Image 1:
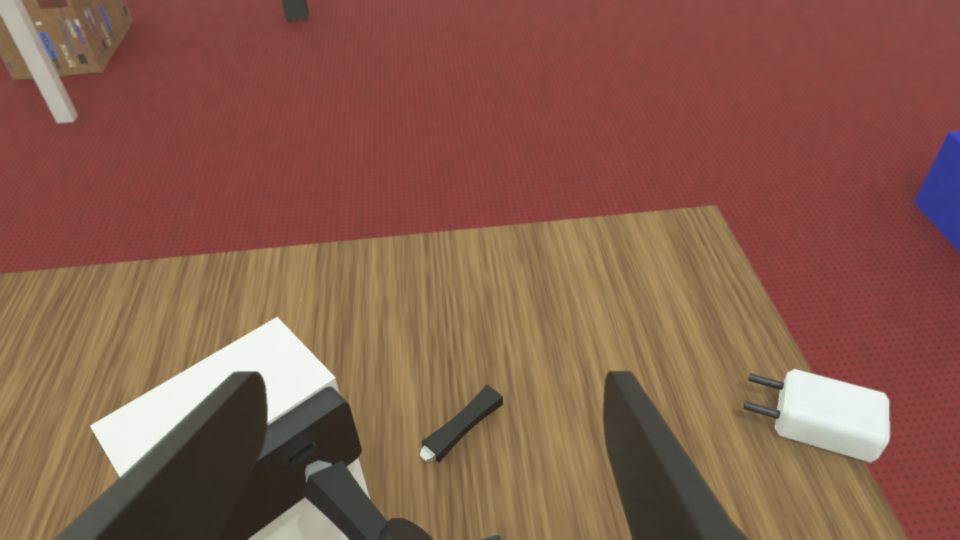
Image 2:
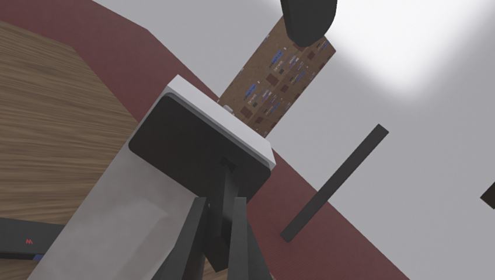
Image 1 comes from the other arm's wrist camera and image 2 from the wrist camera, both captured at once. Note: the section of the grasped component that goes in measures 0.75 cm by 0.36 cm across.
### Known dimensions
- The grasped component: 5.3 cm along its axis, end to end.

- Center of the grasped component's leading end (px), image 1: (312, 465)
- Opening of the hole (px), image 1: (302, 454)
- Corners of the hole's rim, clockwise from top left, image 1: (288, 459), (314, 440), (317, 449), (291, 467)
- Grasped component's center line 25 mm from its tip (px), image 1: (366, 527)
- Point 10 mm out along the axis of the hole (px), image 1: (321, 477)
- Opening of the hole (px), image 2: (228, 166)
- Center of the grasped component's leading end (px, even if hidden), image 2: (225, 174)
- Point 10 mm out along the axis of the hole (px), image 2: (228, 174)
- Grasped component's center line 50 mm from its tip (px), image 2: (218, 249)
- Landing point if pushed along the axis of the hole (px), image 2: (225, 171)
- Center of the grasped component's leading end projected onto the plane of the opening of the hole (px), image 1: (306, 458)

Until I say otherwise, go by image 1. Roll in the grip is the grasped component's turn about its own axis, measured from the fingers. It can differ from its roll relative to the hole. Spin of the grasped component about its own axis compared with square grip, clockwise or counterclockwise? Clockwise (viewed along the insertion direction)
Counterclockwise

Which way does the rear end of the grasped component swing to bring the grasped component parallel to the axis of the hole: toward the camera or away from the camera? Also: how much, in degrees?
Toward, 5°

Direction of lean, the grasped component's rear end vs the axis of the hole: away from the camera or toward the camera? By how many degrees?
Away, 5°

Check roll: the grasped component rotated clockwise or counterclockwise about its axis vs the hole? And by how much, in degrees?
Clockwise, 27°

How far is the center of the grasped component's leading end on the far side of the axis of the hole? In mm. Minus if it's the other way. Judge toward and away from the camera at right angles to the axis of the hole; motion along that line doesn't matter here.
3

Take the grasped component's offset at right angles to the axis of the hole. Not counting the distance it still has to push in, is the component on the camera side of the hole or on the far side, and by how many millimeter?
On the far side, 3 mm.

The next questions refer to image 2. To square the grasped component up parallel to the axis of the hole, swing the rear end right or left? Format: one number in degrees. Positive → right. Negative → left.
1

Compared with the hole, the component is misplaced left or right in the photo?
Left

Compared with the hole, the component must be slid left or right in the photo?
Right
